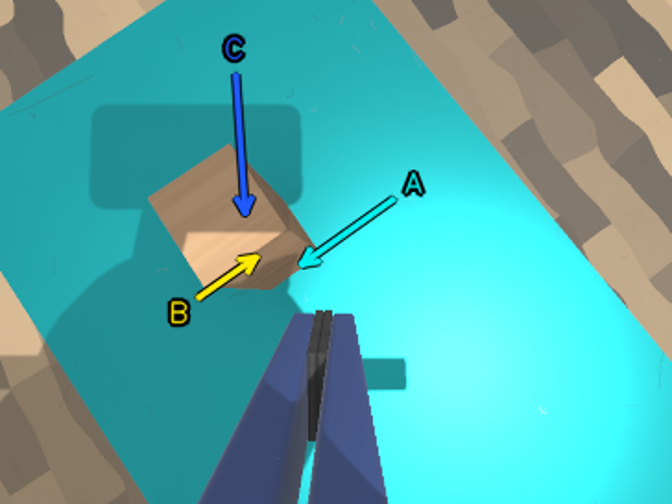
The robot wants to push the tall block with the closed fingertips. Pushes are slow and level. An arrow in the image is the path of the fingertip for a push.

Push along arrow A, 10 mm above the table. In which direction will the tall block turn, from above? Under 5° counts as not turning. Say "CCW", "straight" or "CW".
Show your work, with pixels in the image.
The push goes from [393, 199] to [302, 264].
In the image, it goes mostly left.
The center of mass is at [254, 233]. Projected to the push's height, it's at [274, 243].
The push's line passes below the center of mass.
Pushing left, below the center of mass, turns it clockwise.
Answer: CW
